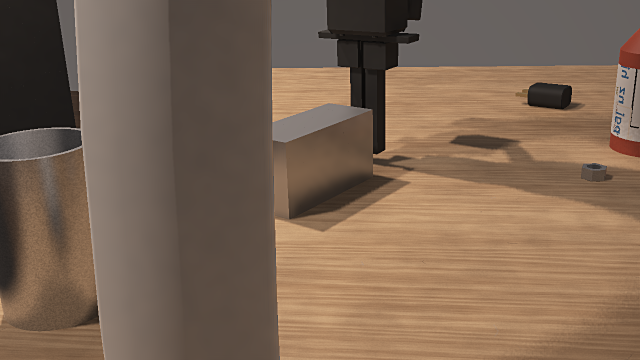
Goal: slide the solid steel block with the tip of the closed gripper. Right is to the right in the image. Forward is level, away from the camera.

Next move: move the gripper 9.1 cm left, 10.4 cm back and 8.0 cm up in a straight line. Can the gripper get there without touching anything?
No
